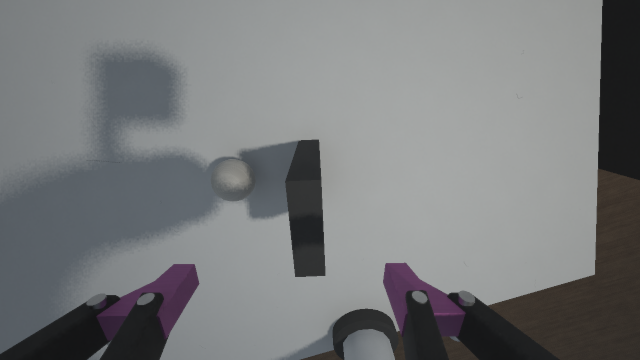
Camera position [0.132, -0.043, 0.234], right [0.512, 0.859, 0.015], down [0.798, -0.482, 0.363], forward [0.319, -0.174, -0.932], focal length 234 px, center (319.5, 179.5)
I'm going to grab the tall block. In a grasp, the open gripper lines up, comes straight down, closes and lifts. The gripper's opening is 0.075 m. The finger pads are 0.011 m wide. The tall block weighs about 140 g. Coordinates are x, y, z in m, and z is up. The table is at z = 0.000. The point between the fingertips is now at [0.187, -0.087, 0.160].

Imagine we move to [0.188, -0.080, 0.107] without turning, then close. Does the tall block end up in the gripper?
Yes
